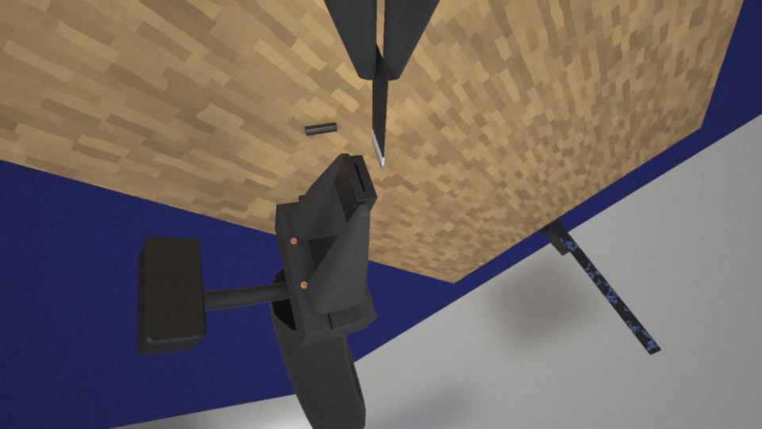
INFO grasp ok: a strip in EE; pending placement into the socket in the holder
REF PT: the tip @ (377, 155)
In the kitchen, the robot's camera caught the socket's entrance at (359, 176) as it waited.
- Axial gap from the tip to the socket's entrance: 16.2 mm
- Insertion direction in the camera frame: [-0.28, 0.49, 0.82]
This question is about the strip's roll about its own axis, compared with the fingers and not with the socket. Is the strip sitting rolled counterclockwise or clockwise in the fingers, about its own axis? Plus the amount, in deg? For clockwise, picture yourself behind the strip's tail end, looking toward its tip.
Counterclockwise, 17°
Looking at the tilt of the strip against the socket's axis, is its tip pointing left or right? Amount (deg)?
Right, 12°
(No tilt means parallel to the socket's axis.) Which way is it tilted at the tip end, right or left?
right
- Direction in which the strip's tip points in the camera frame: [-0.02, 0.42, 0.91]
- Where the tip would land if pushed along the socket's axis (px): (368, 175)
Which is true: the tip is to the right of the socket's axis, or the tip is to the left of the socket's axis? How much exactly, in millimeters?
Right, 3.9 mm
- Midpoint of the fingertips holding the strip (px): (379, 75)
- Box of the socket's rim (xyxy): [353, 162, 366, 191]
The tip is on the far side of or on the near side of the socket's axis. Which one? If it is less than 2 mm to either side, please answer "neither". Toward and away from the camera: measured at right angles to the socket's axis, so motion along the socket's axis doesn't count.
Far side
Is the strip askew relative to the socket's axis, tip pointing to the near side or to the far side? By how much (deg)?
Far side, 11°
